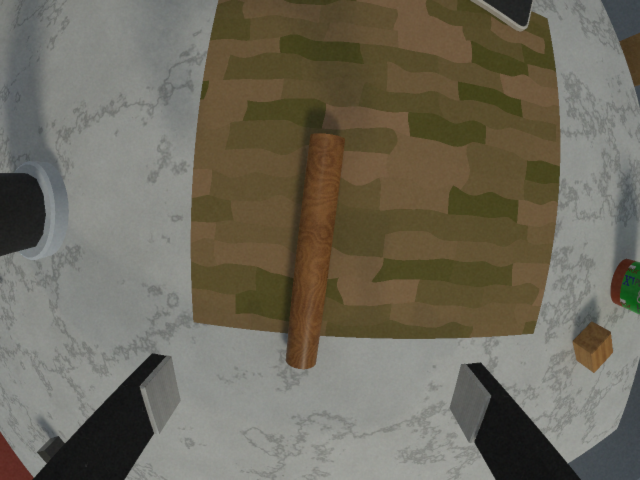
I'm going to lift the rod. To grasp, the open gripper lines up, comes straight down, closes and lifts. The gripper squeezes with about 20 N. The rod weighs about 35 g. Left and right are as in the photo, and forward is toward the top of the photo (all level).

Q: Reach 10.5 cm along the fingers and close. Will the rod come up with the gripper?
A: Yes.
